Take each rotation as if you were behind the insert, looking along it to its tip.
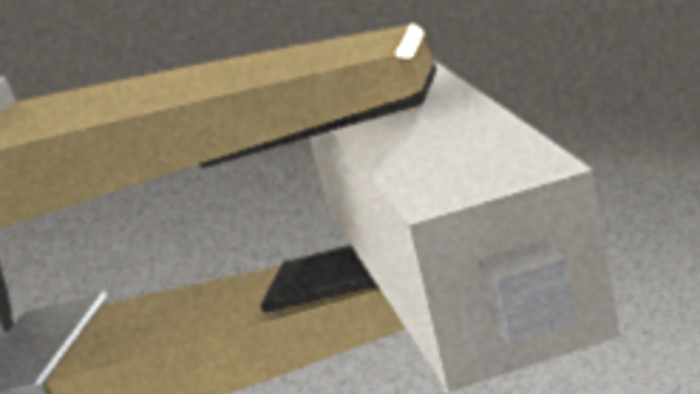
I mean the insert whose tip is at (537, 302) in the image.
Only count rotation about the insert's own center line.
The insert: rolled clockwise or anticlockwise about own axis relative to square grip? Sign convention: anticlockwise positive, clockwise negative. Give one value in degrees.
7.0
